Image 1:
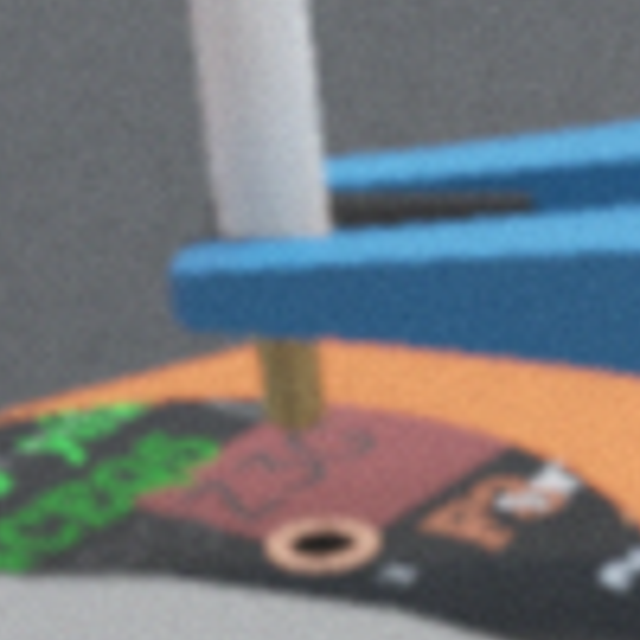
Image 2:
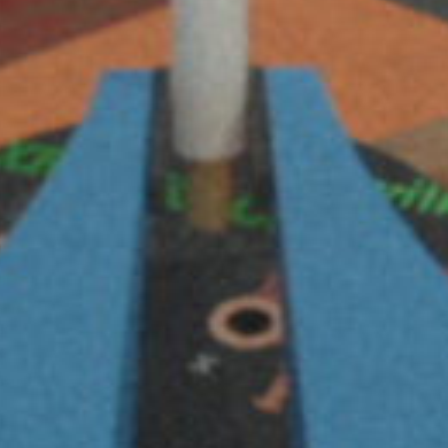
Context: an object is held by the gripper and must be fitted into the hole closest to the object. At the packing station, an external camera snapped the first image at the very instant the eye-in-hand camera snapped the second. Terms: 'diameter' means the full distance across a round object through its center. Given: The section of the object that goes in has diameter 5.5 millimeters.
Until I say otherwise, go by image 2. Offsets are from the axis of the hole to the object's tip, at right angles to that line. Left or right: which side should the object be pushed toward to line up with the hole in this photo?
right

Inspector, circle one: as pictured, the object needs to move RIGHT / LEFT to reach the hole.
Right

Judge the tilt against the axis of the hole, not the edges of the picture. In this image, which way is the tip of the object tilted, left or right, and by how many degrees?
Left, 2 degrees

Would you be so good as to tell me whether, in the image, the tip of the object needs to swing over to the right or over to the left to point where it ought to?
It needs to swing 2° over to the right.
